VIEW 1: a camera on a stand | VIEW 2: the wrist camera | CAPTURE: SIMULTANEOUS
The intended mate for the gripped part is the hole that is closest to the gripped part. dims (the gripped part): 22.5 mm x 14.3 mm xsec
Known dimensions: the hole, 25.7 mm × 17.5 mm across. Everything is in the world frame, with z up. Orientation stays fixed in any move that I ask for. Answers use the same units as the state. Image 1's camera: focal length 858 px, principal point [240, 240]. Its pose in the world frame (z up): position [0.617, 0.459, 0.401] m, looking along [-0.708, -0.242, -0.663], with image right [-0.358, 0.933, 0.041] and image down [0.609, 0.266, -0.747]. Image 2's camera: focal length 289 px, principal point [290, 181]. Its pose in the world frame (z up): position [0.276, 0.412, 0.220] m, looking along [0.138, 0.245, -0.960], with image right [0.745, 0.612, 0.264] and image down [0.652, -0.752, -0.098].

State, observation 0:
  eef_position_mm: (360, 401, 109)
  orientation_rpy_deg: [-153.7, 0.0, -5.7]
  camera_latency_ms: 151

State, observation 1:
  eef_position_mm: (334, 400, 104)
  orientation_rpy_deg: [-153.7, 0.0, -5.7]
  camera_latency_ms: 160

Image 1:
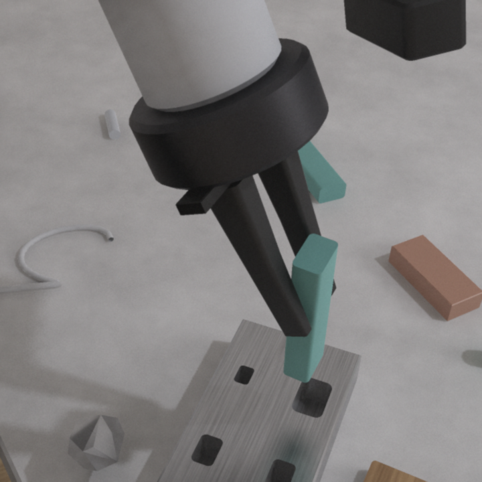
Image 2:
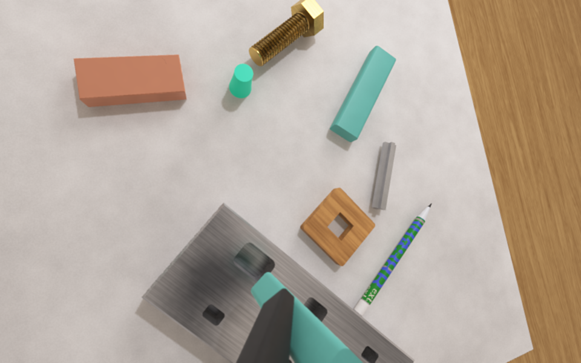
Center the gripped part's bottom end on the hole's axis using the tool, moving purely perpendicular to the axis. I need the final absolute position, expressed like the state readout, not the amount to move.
(324, 405, 104)
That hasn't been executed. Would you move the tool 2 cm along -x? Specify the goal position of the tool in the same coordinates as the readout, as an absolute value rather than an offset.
(314, 400, 104)
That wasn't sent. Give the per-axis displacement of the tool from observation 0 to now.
(-26, -1, -5)
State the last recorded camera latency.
160 ms
